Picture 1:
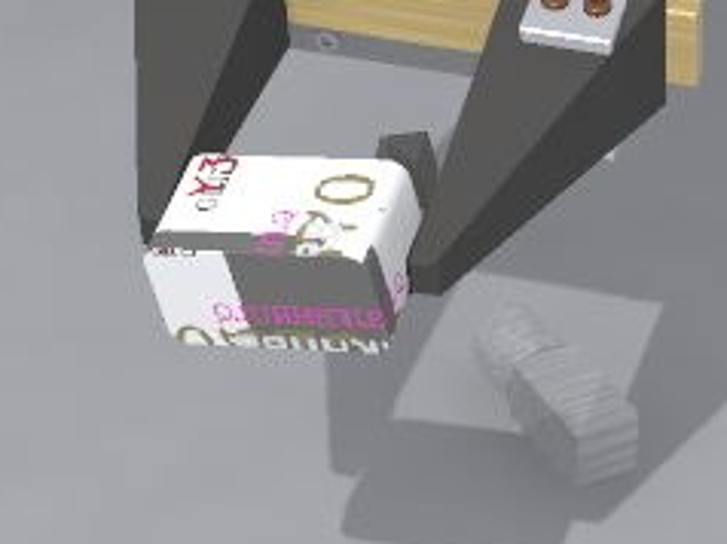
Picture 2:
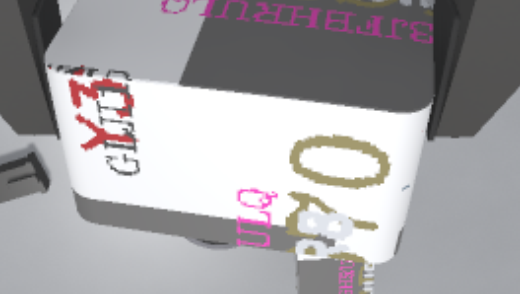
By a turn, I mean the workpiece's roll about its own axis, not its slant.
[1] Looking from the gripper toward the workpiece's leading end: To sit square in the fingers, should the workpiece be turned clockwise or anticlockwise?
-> anticlockwise
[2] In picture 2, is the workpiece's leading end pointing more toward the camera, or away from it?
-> away
